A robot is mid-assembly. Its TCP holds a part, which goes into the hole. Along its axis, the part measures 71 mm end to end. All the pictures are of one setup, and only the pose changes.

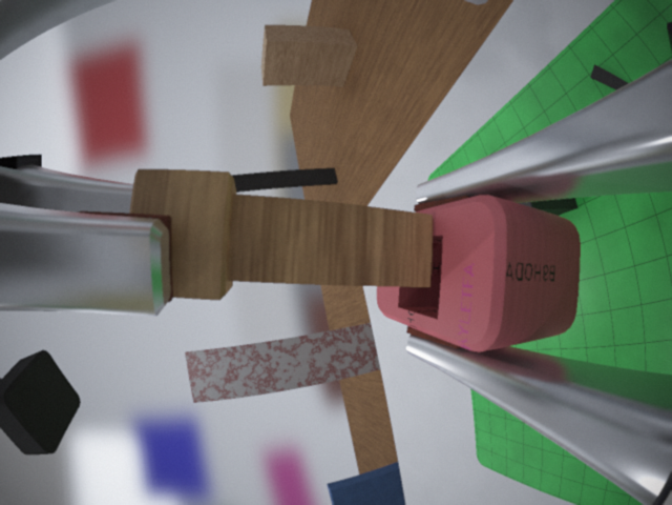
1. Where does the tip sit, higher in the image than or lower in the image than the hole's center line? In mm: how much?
Higher, 6.4 mm

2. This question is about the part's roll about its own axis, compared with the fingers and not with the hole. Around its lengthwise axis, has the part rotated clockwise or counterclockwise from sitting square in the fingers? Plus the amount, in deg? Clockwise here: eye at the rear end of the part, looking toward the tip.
Counterclockwise, 20°

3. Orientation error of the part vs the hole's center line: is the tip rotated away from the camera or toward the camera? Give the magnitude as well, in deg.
Toward, 1°

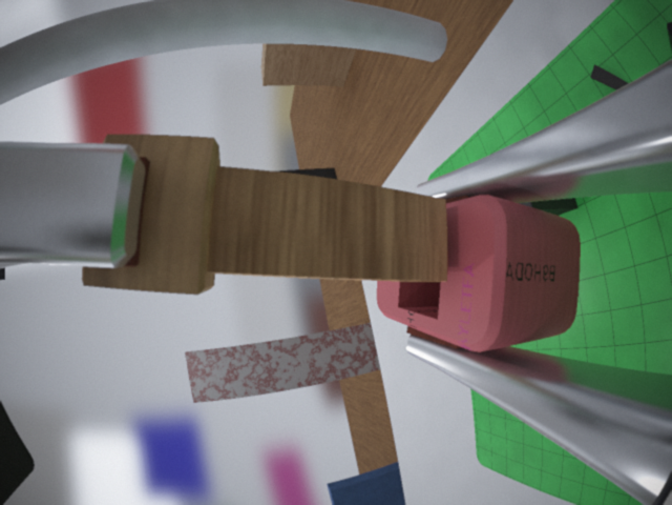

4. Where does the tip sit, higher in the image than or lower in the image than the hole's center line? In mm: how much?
Higher, 8.2 mm

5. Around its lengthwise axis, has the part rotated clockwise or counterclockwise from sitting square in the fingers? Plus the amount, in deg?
Counterclockwise, 4°

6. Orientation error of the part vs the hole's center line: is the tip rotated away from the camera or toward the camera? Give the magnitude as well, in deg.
Away, 3°
